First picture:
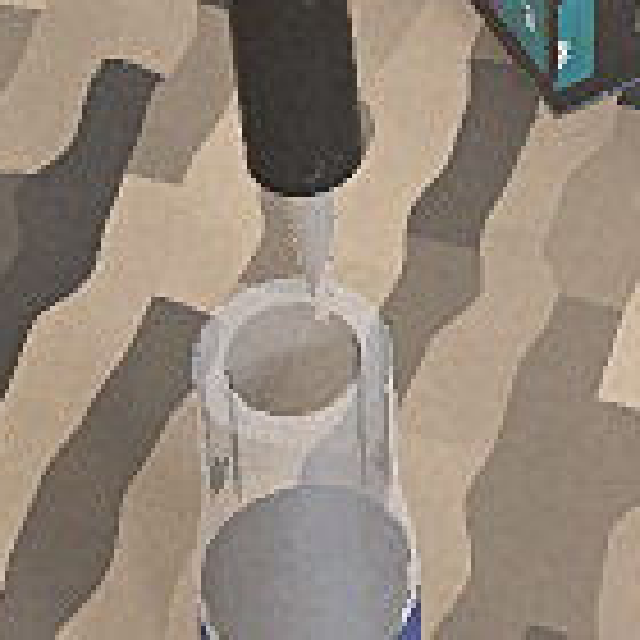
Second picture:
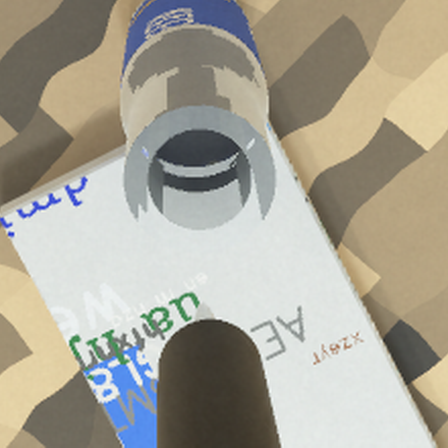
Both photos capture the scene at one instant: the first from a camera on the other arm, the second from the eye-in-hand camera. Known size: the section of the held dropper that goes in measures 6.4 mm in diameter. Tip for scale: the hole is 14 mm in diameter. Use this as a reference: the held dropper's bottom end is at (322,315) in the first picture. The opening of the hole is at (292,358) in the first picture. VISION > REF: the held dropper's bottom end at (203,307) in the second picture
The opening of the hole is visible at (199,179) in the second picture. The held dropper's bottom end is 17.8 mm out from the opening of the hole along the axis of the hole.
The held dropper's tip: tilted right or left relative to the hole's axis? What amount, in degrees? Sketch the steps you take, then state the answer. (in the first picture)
Tip at (322,315)
30 mm back along its center line: (296,78)
If it were straight, that would be at (311,105)
The difference has a component of 13.0 px left
At about 11.05 px/mm, that's 13.0 / 11.05 = 1.2 mm
Its rear end leans asin(1.2 / 30) = 2° that way, so its tip points right
Final answer: Right, 2°
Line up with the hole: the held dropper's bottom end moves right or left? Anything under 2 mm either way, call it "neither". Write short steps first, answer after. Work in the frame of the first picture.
Tip at (322,315), hole at (292,358)
Gap along the axis ≈ 17.8 mm
Pushed straight in, it lands at (329,428)
Its miss has a component of 32.1 px right
Scale that way ≈ 9.96 px/mm
Offset = 32.1 / 9.96 = 3.2 mm
Final answer: Left
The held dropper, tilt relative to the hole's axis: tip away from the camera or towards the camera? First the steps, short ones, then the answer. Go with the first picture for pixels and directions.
If it were straight, the held dropper would be seen about 38° from end-on
It's seen about 45° from end-on
Its rear end leans 45 - 38 = 7° away from the camera, so its tip points towards the camera
Final answer: Towards
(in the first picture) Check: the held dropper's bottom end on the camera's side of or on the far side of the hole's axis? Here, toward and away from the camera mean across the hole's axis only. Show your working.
The first picture: tip at (322,315), hole at (292,358)
The second picture: tip at (203,307), hole at (199,179)
Let g be the gap along the axis, d the offset away from the first picture's camera, and s the offset to the right in the first picture
s ≈ 3.2 mm
In the first picture it looks 3.7 mm out along the axis: 0.6 g + 0.8 d - 0.01 s = 3.7
In the second picture it looks 14.8 mm out along the axis: 0.34 g - 0.85 d + 0.39 s = 14.8
Solving: g = 17.9 mm, d = -8.8 mm
Final answer: Camera's side
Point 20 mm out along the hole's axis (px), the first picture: (284,231)
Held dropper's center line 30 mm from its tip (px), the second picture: (214,409)
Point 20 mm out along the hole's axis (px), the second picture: (204,239)
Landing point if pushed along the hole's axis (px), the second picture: (199,247)
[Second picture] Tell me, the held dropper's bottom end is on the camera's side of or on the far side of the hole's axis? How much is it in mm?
Far side, 9.3 mm
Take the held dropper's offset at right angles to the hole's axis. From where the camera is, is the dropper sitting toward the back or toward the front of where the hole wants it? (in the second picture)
back
